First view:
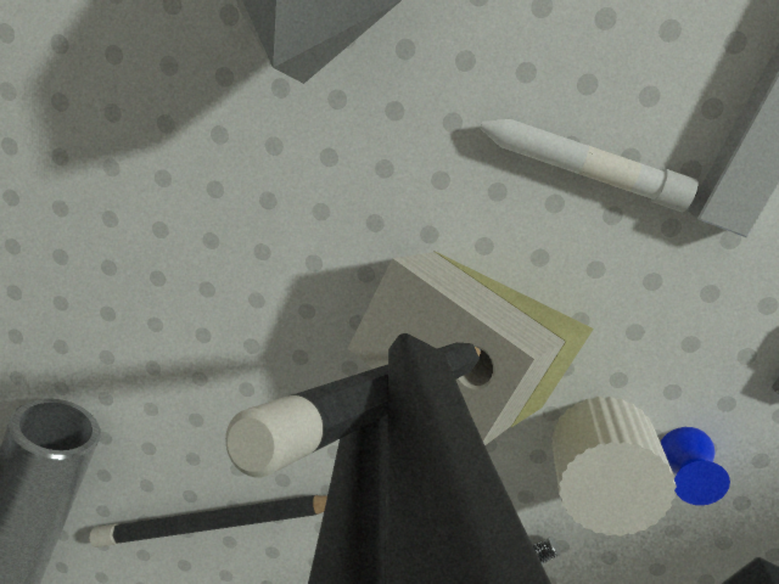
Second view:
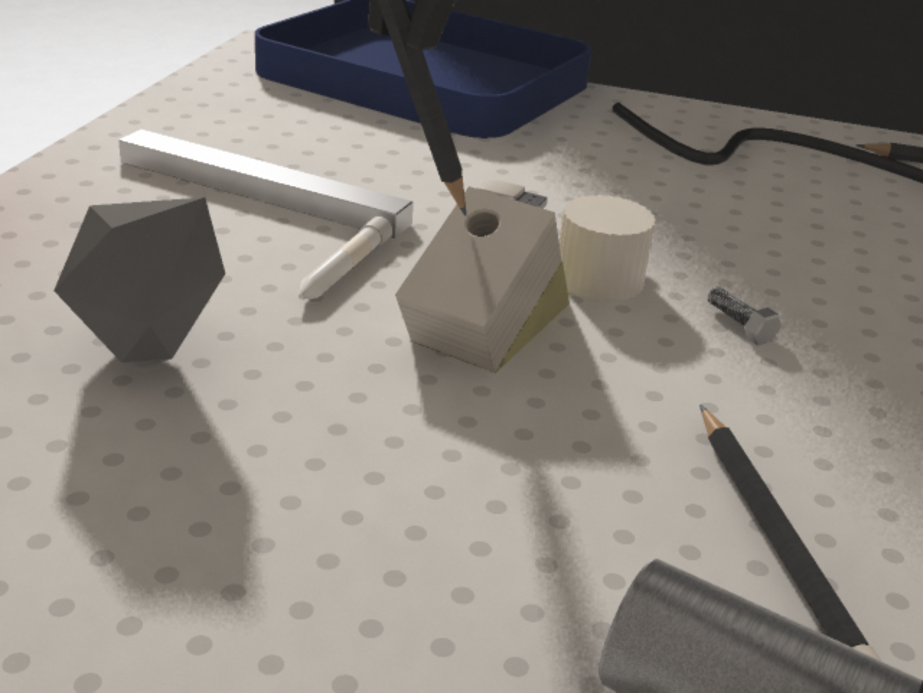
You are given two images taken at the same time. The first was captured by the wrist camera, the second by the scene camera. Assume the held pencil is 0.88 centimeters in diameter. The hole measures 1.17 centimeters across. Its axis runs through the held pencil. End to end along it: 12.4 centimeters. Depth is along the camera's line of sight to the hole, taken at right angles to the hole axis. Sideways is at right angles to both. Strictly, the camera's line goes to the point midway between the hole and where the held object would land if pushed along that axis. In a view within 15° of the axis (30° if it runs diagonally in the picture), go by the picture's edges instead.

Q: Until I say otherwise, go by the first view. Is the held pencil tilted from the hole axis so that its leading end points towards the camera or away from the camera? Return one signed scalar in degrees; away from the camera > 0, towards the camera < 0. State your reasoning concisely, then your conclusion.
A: Leading end at (479, 350)
50 mm back along its center line: (428, 371)
If it were straight, that would be at (390, 390)
The difference has a component of 39.9 px towards the camera
At about 3.64 px/mm, that's 39.9 / 3.64 = 11.0 mm
Its rear end leans asin(11.0 / 50) = 13° that way, so its leading end points away from the camera
Answer: 13
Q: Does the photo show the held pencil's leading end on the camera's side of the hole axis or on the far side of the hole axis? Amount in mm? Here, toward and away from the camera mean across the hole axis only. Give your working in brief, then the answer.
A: The first view: leading end at (479, 350), hole at (473, 367)
The second view: leading end at (465, 215), hole at (482, 222)
Let g be the gap along the axis, d the offset away from the first view's camera, and s the offset downward in the first view
s ≈ -3.8 mm
In the first view it looks -3.7 mm out along the axis: 0.47 g + 0.88 d + 0.02 s = -3.7
In the second view it looks 4.0 mm out along the axis: 0.67 g - 0.69 d + 0.27 s = 4.0
Solving: g = 2.1 mm, d = -5.2 mm
Answer: 5.2 mm to the camera's side
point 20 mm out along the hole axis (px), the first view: (443, 382)
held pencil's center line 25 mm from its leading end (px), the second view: (446, 159)
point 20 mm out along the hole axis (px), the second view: (474, 185)
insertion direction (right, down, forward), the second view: [0.16, 0.56, 0.81]
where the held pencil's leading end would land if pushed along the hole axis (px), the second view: (466, 219)
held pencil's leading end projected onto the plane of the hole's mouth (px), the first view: (482, 349)
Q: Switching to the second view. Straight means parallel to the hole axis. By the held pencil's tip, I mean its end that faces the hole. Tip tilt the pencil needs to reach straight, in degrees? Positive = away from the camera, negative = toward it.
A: +12°
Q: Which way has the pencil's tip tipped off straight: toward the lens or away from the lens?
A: Toward the lens, by 12°.
